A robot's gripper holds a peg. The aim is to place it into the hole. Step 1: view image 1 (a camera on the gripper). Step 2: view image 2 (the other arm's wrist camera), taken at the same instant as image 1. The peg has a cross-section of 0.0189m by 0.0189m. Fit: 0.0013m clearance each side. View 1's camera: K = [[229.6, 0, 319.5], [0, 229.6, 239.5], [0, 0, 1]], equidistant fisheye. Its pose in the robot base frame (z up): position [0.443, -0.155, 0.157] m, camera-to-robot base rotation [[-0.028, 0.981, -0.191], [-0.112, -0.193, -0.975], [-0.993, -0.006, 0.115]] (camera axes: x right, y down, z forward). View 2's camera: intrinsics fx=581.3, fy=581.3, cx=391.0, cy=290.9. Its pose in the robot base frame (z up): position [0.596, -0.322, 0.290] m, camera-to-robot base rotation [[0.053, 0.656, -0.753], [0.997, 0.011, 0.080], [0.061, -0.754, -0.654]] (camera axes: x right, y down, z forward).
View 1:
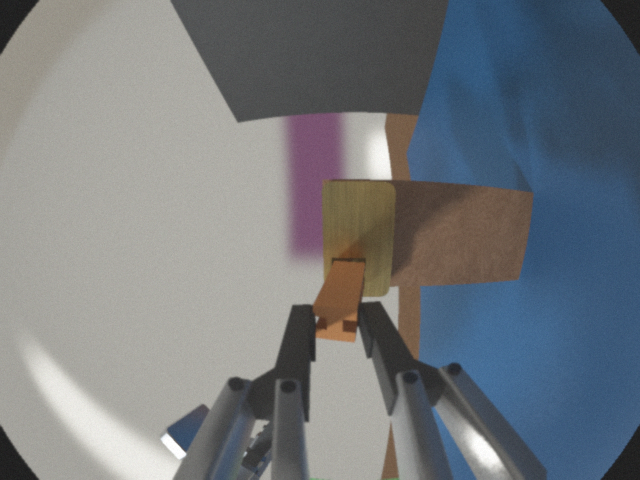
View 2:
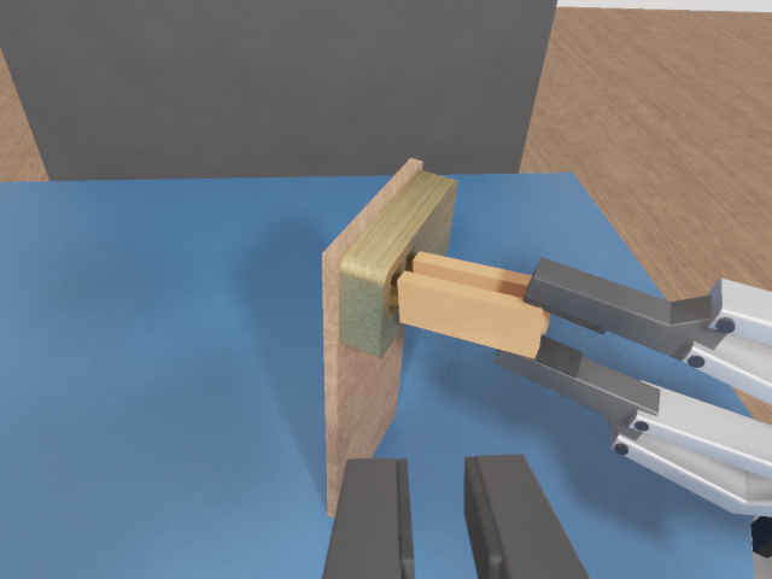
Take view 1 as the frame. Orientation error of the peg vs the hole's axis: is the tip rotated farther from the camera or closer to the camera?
closer

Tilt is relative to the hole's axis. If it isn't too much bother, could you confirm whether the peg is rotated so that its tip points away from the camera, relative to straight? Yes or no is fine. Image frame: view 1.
No

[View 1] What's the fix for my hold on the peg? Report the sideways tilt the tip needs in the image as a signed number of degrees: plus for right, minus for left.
-8°

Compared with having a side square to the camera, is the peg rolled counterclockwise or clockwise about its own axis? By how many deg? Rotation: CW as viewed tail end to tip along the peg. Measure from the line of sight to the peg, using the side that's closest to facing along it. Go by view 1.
counterclockwise, 13 degrees
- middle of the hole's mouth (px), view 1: (348, 273)
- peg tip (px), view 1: (349, 275)
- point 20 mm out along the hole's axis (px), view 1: (348, 288)
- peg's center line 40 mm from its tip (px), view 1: (338, 313)
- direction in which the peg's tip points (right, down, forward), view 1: [0.24, -0.30, 0.92]
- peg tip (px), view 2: (409, 286)
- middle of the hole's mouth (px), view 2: (401, 282)
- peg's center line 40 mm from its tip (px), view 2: (518, 313)
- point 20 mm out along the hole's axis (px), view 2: (453, 300)
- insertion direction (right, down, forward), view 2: [-0.91, -0.31, 0.27]
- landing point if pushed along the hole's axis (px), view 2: (401, 283)
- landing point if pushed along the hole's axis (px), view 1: (349, 273)

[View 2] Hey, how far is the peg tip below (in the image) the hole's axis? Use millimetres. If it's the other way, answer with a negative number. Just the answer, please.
0
